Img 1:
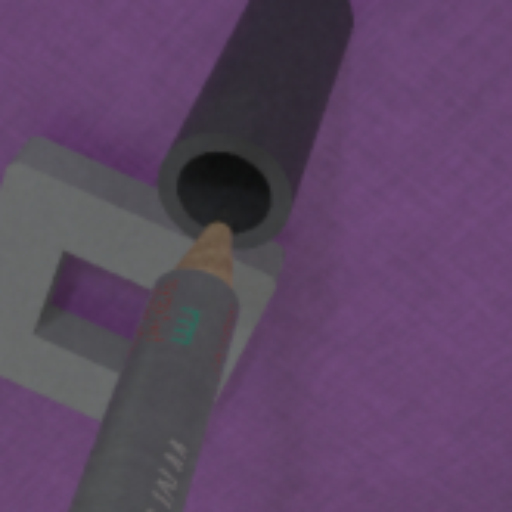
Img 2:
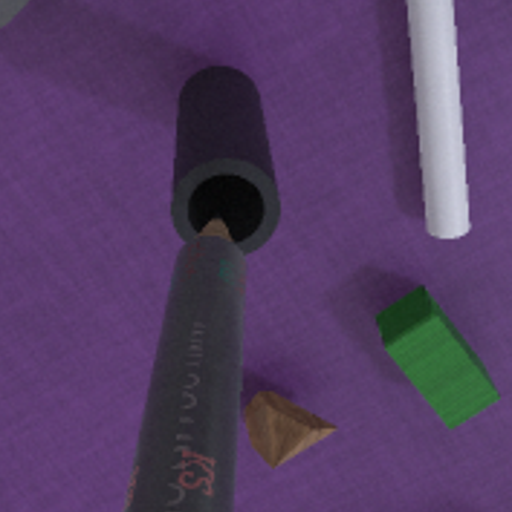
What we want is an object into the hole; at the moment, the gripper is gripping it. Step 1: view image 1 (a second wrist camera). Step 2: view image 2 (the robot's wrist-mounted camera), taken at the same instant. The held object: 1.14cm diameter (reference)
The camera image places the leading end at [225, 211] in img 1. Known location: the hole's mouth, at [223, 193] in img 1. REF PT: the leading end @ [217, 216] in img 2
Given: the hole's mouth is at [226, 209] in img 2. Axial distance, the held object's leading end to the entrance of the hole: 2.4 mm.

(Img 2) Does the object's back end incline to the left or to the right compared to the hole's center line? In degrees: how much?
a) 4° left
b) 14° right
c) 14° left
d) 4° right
a
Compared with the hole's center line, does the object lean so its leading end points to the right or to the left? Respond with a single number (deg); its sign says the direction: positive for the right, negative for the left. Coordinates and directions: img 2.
4
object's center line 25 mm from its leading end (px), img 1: [184, 336]
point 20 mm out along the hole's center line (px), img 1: [186, 279]
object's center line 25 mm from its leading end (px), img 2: [208, 287]
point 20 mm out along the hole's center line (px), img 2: [229, 262]
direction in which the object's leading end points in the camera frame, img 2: [0.01, -0.30, 0.95]
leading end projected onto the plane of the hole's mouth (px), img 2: [217, 211]
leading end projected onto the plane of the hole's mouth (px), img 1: [229, 201]
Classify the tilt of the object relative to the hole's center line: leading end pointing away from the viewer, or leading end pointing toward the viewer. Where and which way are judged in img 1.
toward
